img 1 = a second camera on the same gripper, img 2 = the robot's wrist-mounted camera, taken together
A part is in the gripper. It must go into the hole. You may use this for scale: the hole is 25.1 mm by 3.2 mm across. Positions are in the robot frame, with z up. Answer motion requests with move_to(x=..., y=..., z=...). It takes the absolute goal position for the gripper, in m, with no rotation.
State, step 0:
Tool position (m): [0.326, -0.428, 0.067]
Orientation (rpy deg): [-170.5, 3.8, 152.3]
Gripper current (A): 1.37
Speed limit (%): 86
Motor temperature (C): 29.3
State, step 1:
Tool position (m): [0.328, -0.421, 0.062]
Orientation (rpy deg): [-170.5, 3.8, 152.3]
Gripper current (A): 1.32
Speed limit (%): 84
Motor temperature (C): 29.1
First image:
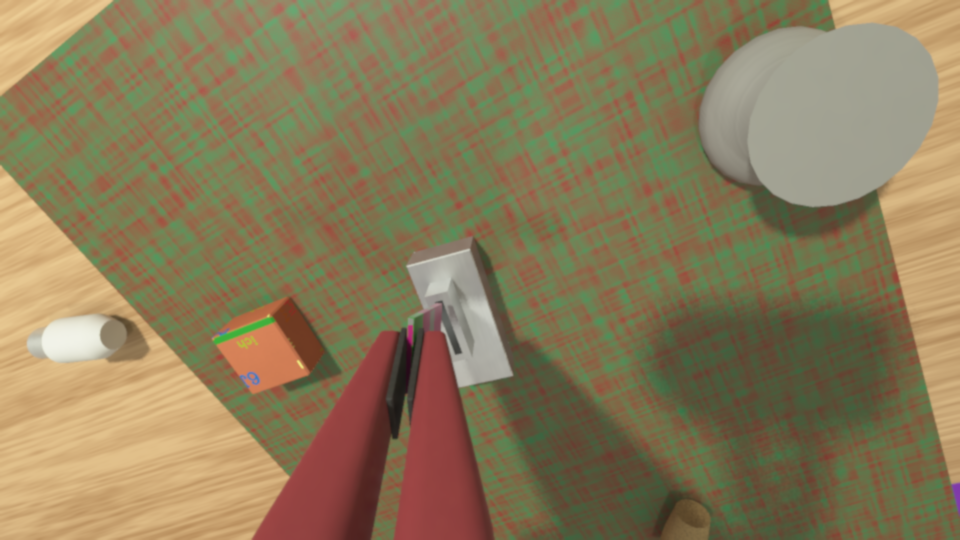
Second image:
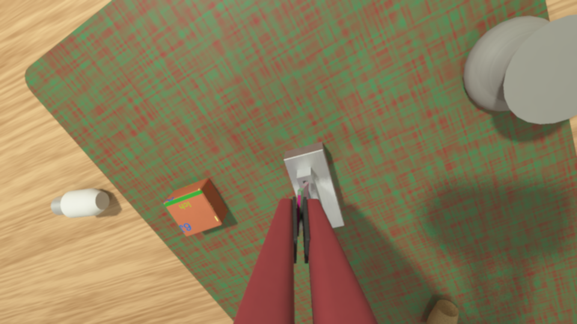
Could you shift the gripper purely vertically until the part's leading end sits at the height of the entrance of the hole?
move_to(x=0.328, y=-0.421, z=0.051)

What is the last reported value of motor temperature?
29.1 C
